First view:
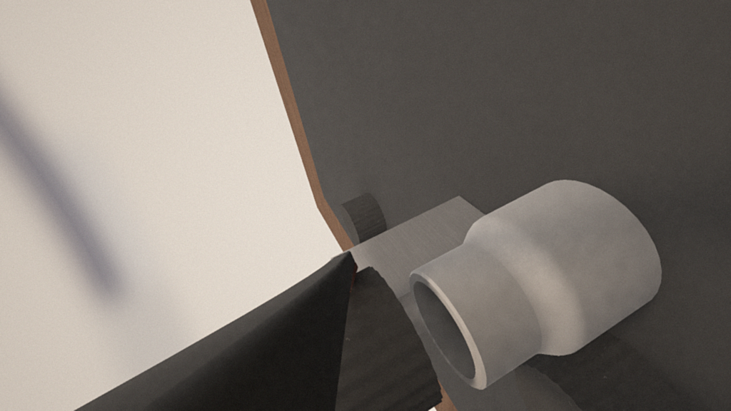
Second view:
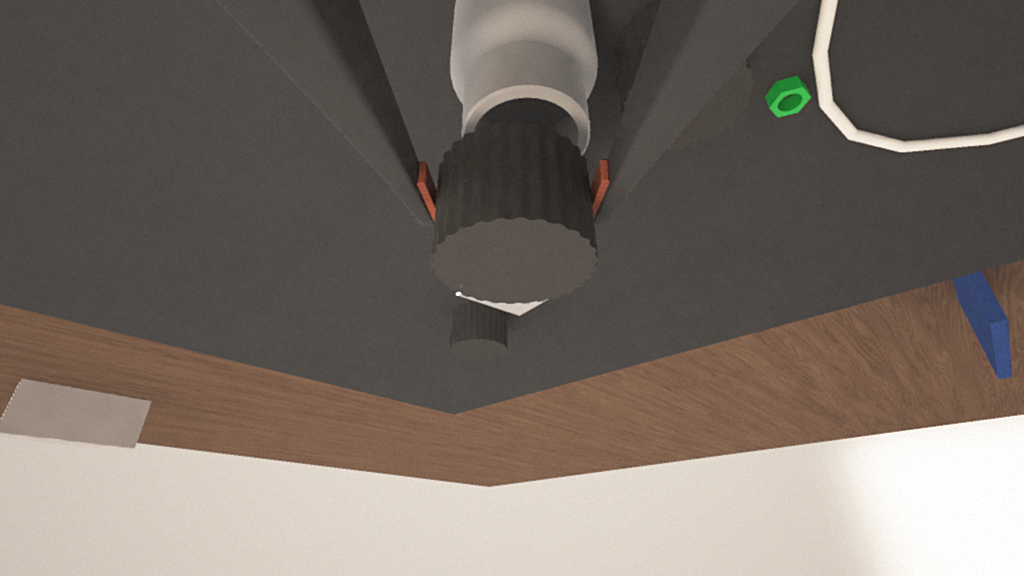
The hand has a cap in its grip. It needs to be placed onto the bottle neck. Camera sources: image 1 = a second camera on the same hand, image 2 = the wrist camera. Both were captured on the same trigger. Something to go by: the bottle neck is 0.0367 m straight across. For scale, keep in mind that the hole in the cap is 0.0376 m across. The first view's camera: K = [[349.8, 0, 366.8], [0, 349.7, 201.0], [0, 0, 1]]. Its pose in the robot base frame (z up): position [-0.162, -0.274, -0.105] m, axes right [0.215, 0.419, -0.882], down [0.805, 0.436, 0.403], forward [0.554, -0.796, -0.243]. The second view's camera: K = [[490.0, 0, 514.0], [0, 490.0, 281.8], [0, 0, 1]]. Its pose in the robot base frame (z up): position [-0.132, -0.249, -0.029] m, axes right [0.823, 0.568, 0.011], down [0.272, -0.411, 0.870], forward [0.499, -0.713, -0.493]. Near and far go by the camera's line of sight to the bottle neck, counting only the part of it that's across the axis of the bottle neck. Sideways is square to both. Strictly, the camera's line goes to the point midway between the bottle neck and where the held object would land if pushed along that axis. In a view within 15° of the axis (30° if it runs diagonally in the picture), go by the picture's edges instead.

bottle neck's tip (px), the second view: (525, 140)
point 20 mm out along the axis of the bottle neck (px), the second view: (527, 195)
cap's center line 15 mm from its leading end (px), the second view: (514, 222)
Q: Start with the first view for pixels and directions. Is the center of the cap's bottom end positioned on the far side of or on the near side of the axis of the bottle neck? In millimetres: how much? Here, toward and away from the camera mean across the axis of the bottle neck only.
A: 3 mm to the far side
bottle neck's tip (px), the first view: (441, 328)
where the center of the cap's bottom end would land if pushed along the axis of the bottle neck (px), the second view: (512, 151)
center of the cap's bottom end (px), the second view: (513, 179)
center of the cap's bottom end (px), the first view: (400, 330)
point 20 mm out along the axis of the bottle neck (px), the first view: (381, 363)
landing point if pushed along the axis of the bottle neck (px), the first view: (430, 313)
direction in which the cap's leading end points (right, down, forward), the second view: [-0.01, -0.87, 0.49]
